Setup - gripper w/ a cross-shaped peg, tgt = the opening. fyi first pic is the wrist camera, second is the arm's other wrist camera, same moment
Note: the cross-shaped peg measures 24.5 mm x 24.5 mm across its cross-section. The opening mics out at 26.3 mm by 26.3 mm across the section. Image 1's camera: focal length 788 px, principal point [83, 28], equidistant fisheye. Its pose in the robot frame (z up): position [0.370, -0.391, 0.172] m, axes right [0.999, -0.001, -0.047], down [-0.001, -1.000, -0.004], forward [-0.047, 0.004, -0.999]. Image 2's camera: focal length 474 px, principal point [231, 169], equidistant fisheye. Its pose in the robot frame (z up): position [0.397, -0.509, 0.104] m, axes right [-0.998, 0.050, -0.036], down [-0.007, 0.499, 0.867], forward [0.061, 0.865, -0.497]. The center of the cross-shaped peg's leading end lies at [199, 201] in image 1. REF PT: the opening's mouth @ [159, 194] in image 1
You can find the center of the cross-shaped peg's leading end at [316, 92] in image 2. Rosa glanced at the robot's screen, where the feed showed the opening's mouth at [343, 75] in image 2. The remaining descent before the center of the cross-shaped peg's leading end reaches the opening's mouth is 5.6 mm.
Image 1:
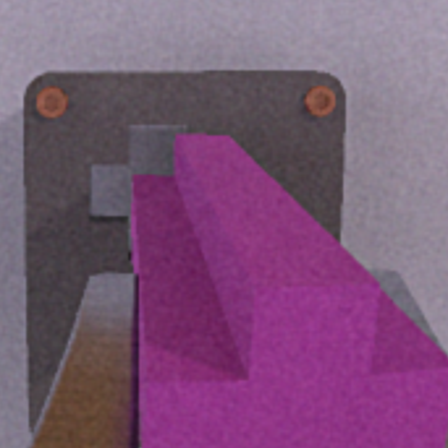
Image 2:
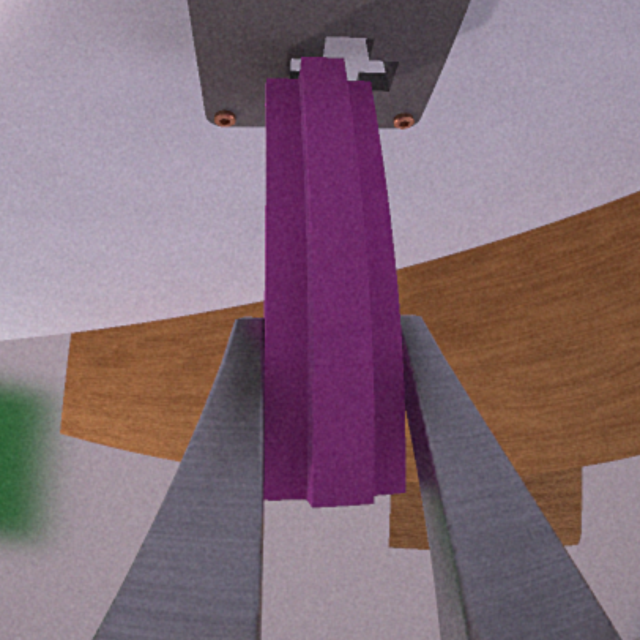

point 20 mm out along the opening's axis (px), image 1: [165, 219]
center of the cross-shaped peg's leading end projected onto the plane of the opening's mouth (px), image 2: [315, 74]
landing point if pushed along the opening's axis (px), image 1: [196, 194]

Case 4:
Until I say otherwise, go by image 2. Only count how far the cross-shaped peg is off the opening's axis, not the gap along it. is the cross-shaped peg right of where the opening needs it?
no

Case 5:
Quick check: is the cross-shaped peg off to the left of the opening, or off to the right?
It's off to the left.
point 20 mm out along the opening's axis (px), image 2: [351, 143]

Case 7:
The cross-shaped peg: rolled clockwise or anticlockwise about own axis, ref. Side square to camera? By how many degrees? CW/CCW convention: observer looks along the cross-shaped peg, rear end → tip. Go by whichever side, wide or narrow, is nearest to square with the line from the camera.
clockwise, 10 degrees
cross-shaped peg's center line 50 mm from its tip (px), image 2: [329, 302]
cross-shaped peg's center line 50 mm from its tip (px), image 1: [239, 288]
